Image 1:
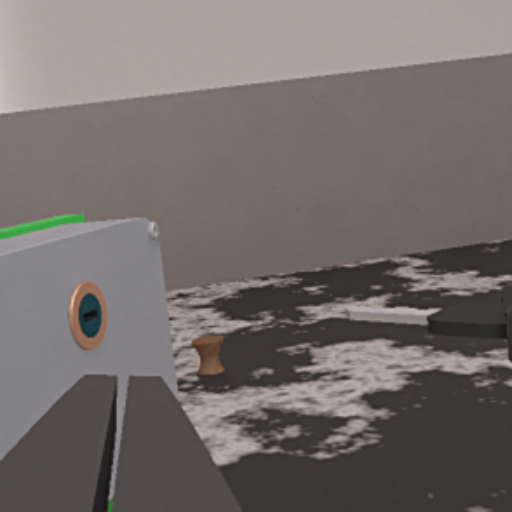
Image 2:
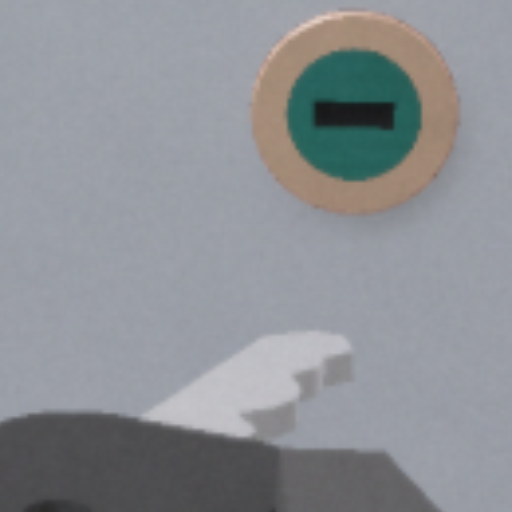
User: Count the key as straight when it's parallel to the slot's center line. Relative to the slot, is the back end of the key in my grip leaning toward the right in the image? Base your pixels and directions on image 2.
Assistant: No
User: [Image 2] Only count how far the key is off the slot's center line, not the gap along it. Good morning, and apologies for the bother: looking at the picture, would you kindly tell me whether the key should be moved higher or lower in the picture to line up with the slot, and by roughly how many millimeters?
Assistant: Higher, by 0.9 mm
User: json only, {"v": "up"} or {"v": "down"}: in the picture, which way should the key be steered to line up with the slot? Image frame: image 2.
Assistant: {"v": "up"}
